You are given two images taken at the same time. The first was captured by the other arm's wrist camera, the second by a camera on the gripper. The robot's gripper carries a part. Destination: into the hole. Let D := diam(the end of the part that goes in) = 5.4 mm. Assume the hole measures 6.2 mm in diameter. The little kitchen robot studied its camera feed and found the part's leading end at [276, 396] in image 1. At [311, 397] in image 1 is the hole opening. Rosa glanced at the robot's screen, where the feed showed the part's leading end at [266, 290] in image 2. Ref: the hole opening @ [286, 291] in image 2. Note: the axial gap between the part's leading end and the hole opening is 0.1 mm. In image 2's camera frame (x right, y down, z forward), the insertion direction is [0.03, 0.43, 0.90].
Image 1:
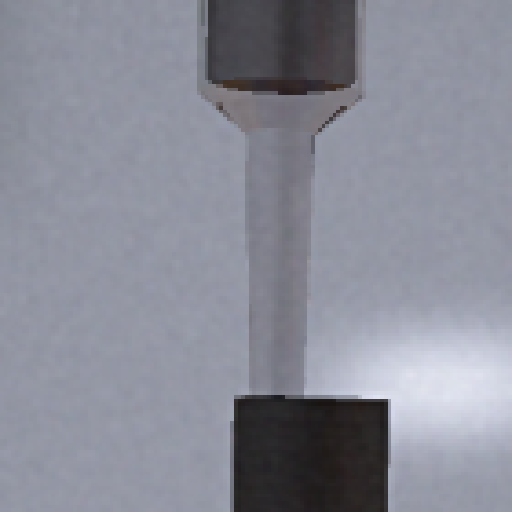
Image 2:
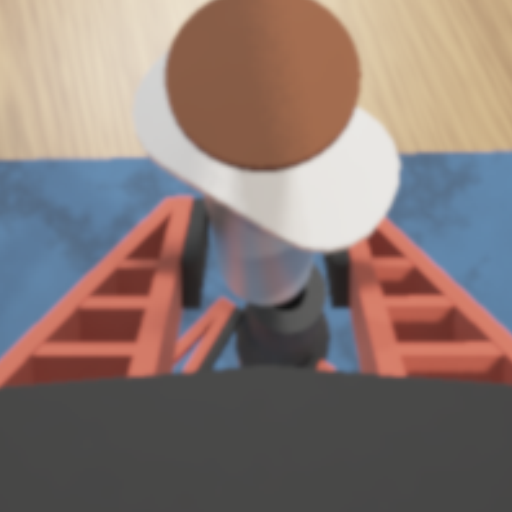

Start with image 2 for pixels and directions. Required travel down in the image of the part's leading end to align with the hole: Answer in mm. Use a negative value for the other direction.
+0.2
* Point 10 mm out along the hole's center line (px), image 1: [314, 272]
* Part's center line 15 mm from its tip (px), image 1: [279, 203]
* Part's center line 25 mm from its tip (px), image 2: [265, 254]
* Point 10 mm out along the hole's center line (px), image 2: [287, 278]
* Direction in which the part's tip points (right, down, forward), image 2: [0.03, 0.43, 0.90]
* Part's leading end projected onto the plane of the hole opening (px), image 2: [266, 290]
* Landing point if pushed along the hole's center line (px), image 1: [276, 397]
